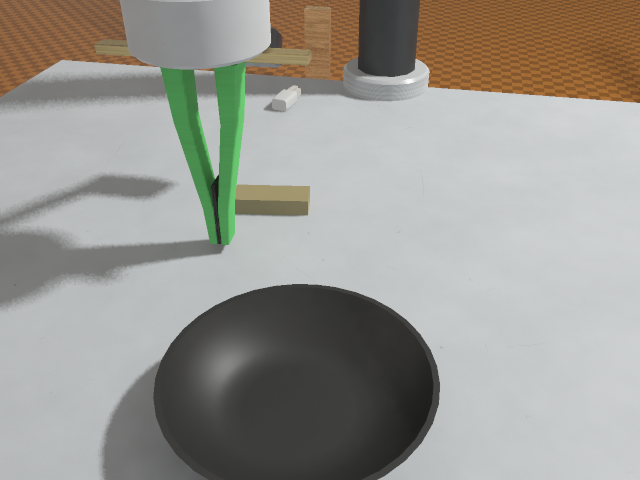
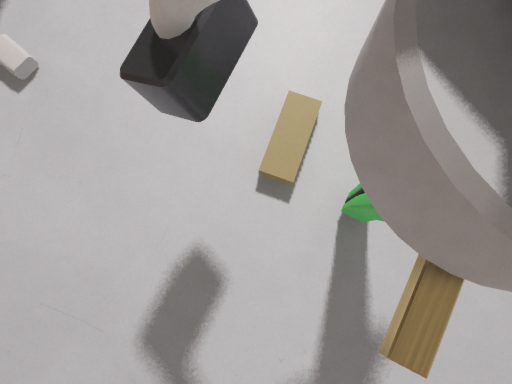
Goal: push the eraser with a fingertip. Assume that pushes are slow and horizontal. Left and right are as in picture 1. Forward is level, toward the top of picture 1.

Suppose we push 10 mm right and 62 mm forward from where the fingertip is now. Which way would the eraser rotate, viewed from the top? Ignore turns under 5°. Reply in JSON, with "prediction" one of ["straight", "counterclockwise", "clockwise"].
{"prediction": "clockwise"}
